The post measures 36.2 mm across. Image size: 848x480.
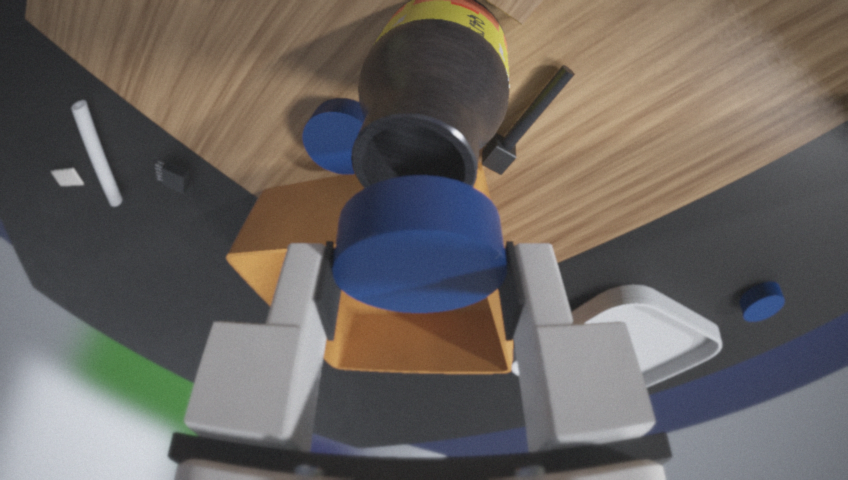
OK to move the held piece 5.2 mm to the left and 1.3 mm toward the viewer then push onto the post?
No. Swing the held piece's back end 10° to the left and 6° toward the viewer, pivoting on its leading end. Then make that move, and slide it straight on.

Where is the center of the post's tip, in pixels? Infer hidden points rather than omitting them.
x=412, y=169

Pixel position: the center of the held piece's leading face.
x=419, y=228

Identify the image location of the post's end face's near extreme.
x=423, y=119

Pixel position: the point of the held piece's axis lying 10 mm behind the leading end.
x=419, y=263

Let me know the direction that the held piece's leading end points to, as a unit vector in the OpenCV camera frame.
[-0.01, -0.83, 0.55]

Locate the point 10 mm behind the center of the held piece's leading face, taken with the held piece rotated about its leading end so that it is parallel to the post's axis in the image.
x=412, y=260

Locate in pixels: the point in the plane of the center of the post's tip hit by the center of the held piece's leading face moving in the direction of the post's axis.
x=430, y=177
